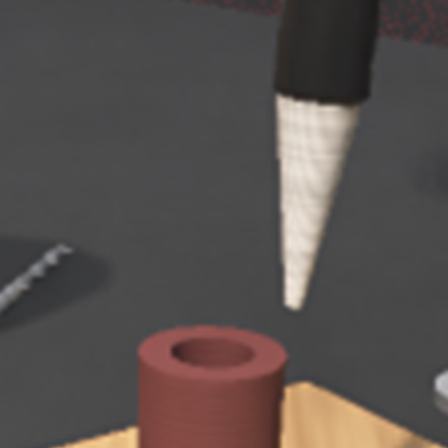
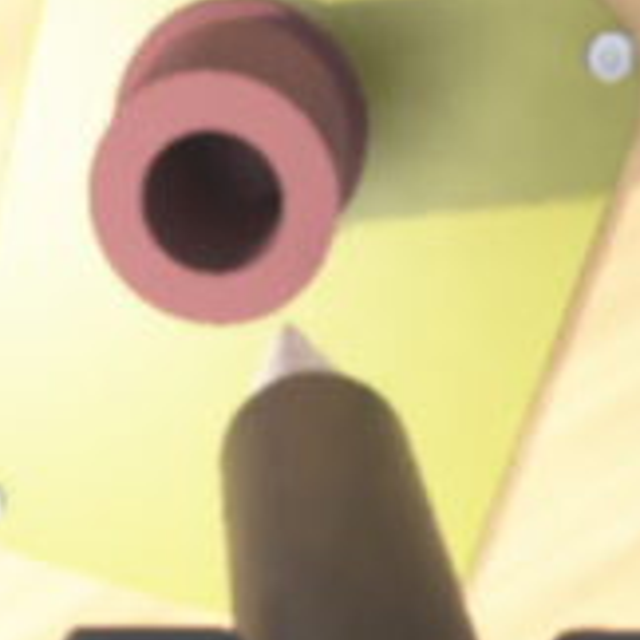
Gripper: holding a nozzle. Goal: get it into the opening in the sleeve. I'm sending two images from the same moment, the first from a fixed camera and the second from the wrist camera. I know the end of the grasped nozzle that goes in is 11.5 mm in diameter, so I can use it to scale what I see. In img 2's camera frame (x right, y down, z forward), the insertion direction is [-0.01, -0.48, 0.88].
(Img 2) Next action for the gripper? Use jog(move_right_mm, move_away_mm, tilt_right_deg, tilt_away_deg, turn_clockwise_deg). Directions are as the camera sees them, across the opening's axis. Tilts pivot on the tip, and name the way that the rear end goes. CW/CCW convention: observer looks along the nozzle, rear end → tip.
jog(-8.9, -6.7, -7, 2, 0)
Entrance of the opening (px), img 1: [212, 352]
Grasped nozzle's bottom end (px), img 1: [293, 304]
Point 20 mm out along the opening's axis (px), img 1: [218, 215]
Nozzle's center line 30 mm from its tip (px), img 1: [321, 86]
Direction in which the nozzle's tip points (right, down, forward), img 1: [-0.11, 0.91, 0.39]
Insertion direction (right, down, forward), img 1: [-0.05, 0.87, 0.48]
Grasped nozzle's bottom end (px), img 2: [288, 336]
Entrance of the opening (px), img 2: [212, 203]
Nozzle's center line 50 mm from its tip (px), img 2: [342, 590]
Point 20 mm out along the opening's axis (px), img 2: [187, 266]
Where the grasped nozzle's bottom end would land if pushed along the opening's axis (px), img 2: [293, 310]
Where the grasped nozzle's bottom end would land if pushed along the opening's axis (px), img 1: [290, 354]
